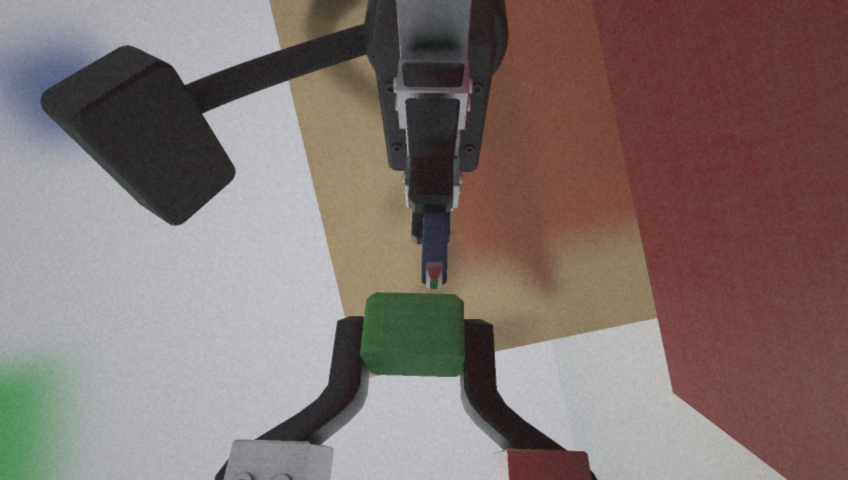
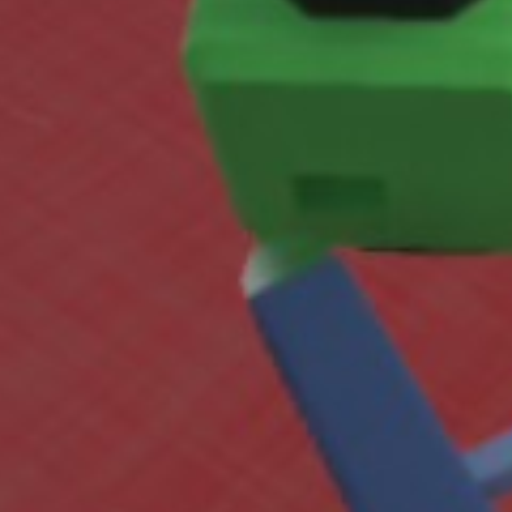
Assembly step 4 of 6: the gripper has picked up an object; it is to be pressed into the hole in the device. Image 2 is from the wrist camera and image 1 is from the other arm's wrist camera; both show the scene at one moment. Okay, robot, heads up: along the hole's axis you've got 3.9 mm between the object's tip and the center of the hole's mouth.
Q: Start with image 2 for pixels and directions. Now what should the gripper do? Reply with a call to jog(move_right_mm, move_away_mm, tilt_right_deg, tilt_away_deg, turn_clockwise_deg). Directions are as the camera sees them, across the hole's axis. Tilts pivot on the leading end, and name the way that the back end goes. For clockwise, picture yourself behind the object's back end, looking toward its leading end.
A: jog(4.4, -2.8, -30, 8, 0)

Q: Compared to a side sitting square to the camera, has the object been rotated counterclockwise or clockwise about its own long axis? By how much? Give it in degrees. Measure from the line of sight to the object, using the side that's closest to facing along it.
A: 6° clockwise

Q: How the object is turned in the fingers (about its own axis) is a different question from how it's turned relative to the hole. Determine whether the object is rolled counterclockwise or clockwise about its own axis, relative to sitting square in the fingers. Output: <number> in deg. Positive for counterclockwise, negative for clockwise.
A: 0

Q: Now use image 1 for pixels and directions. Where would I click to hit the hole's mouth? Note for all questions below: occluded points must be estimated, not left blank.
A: (427, 304)

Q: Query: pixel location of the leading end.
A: (434, 283)

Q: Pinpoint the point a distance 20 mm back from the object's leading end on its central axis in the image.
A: (434, 247)

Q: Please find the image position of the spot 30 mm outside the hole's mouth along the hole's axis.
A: (429, 213)

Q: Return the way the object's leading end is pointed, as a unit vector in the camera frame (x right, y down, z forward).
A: [-0.03, 0.48, -0.88]

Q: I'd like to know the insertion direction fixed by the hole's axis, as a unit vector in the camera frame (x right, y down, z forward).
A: [-0.03, 0.87, -0.50]

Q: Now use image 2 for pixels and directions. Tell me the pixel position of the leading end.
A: (272, 247)

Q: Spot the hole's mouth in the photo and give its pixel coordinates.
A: (340, 193)

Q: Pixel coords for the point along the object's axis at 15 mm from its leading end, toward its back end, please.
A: (356, 399)

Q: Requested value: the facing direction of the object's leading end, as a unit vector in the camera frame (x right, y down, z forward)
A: [-0.49, -0.75, 0.44]

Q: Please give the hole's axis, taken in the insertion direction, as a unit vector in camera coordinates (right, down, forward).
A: [0.03, -0.86, 0.51]

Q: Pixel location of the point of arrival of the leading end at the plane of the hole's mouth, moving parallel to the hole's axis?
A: (279, 204)

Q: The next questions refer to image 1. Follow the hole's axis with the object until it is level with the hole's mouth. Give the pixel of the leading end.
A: (433, 297)
